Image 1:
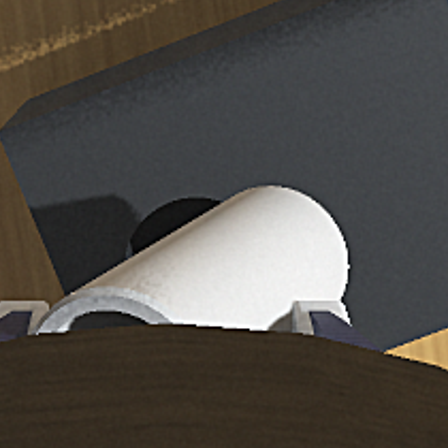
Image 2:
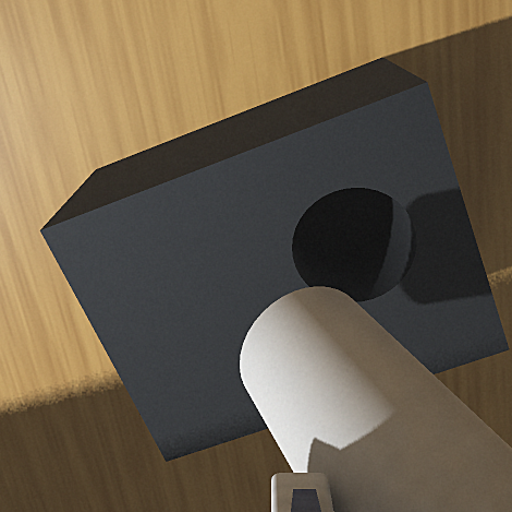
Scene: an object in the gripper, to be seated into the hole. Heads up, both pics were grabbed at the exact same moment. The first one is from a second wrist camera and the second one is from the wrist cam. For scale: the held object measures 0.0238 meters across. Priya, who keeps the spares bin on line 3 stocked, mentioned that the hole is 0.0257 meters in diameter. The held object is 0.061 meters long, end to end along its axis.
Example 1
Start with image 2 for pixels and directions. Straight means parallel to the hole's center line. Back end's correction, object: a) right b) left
b

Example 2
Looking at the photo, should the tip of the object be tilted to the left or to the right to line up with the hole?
To the right.

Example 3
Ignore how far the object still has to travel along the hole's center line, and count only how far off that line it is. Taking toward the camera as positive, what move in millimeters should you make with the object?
5.1 mm

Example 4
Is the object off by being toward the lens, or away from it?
Away from the lens, 5.1 mm.

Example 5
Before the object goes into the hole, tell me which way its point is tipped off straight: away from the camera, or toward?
Toward

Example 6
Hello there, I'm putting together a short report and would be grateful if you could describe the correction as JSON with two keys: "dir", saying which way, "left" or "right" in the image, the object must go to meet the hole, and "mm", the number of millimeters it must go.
{"dir": "right", "mm": 13.3}
